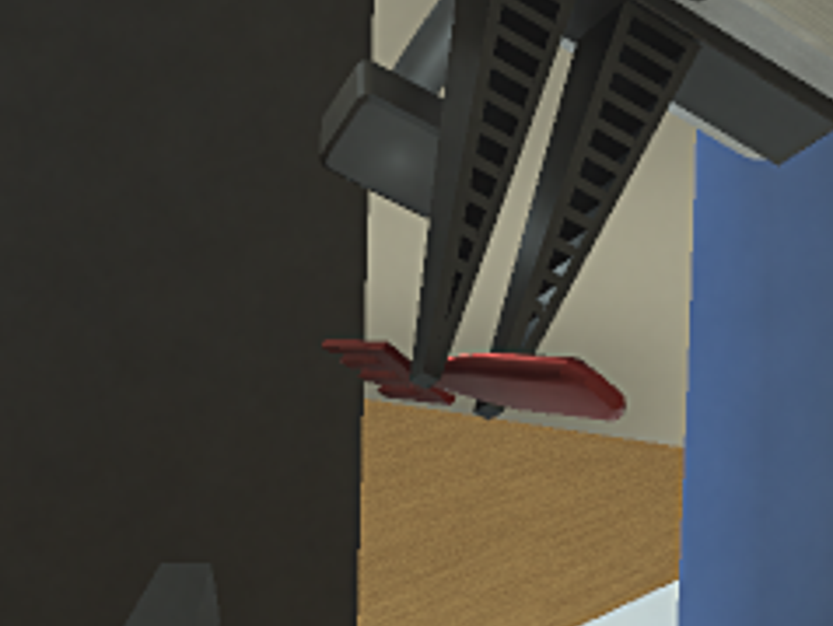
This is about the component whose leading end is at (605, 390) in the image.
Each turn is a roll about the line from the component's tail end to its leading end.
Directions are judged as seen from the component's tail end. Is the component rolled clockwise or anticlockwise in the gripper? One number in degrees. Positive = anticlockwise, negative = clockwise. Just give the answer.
12
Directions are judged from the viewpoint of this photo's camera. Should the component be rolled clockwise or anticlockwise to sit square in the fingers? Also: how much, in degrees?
Anticlockwise, 12 deg
